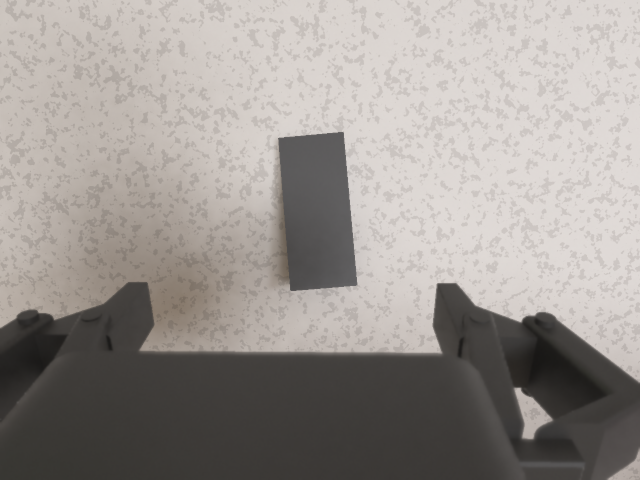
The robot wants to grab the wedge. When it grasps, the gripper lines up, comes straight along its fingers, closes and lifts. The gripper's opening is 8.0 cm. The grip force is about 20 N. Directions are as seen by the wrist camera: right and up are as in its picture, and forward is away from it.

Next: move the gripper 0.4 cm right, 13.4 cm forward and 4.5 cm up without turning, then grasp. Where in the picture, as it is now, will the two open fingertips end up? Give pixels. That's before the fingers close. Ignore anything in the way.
[241, 192] and [385, 192]

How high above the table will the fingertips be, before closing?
0.7 cm

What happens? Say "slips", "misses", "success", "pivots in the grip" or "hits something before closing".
success
